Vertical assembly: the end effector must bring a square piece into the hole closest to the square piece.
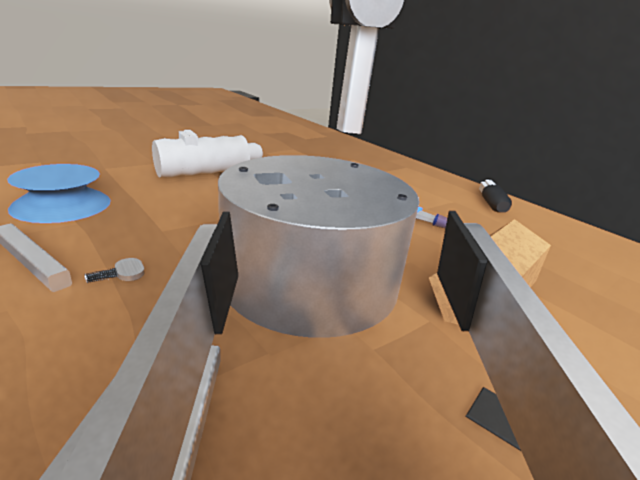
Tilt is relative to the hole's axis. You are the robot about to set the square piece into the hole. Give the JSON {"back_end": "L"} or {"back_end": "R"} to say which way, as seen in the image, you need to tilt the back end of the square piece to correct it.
{"back_end": "L"}

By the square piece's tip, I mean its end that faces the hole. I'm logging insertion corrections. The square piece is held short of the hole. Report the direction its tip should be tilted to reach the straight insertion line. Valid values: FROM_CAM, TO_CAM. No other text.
FROM_CAM

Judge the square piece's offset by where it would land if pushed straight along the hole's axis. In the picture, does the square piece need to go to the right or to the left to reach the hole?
It needs to go to the left.
